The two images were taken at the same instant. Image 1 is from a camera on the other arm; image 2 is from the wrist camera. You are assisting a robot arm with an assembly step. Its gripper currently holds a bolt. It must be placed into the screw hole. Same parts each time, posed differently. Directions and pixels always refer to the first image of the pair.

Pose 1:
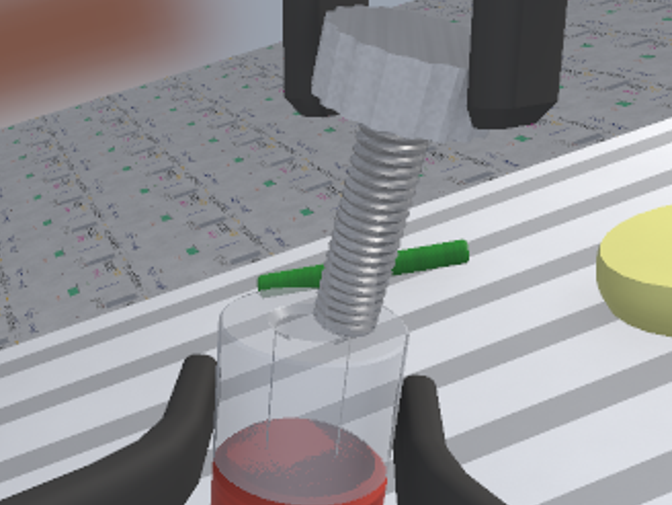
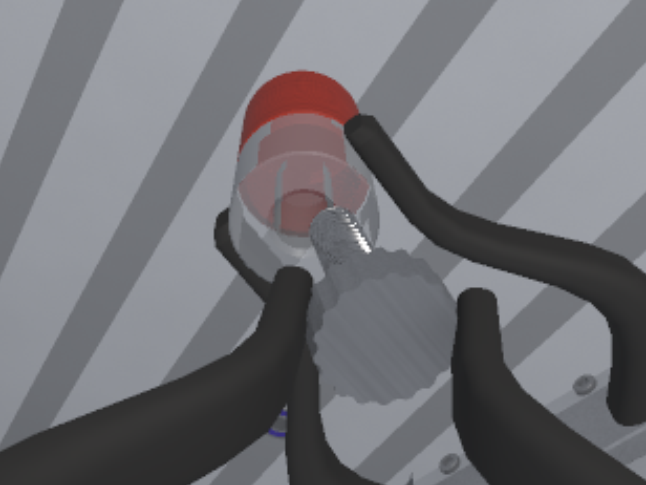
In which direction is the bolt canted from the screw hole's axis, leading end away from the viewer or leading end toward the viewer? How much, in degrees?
Away, 7 degrees
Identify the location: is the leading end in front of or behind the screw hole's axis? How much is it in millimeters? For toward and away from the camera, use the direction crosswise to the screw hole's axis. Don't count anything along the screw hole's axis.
In front, 2.7 mm
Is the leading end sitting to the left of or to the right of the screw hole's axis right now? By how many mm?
Right, 3.6 mm
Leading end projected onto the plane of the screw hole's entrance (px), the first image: [342, 333]
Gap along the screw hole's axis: 1.7 mm

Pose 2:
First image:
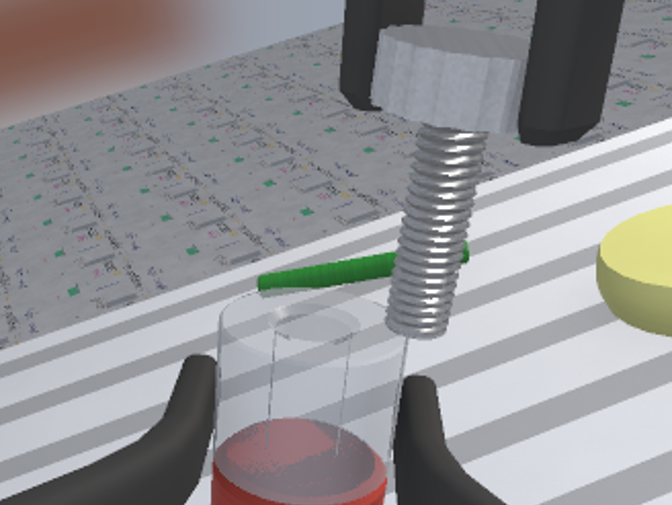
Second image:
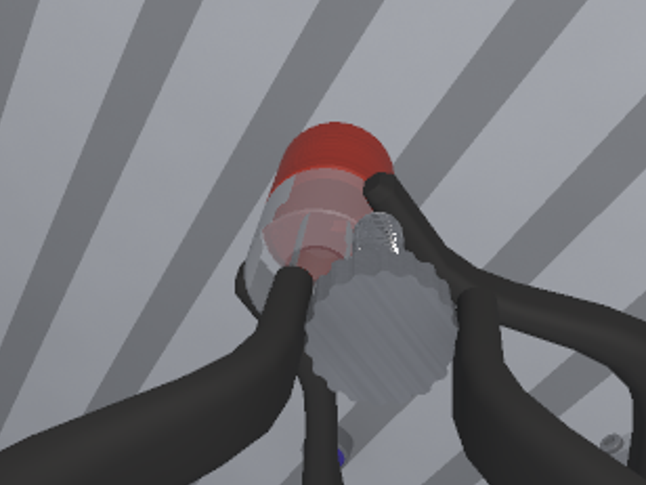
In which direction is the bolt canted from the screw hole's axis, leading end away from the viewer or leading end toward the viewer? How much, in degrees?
Away, 1 degree
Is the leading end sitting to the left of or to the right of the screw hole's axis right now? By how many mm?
Right, 12.4 mm
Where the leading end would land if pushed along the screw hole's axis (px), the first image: [414, 328]
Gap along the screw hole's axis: 0.3 mm
